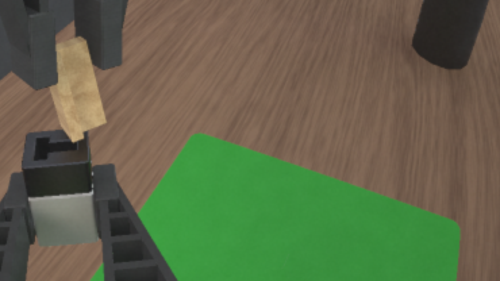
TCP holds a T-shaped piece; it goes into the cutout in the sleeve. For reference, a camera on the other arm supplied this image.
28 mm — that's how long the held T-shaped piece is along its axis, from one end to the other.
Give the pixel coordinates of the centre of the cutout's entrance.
(55, 146)

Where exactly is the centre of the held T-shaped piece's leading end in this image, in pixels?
(85, 126)

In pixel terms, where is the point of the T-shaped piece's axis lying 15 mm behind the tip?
(73, 84)

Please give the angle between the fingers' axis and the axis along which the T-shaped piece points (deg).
11

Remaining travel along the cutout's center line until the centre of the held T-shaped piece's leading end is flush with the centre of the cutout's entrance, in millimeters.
2.4 mm

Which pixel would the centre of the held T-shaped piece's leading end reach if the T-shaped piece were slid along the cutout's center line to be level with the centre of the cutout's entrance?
(86, 133)

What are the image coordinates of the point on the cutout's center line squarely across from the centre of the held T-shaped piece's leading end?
(54, 139)

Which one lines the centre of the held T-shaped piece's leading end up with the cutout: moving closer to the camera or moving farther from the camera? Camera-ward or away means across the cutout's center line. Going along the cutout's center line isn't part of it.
Closer

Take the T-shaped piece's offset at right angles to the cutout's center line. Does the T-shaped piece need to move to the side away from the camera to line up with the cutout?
No

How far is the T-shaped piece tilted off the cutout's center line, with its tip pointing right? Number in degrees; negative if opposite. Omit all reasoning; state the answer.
8

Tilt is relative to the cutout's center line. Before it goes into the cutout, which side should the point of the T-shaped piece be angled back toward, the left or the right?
It should be angled back toward the left.

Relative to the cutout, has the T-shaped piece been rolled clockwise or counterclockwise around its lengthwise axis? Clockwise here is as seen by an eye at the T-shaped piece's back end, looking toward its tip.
Counterclockwise

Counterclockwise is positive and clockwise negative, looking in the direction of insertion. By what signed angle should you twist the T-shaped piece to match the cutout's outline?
-19°
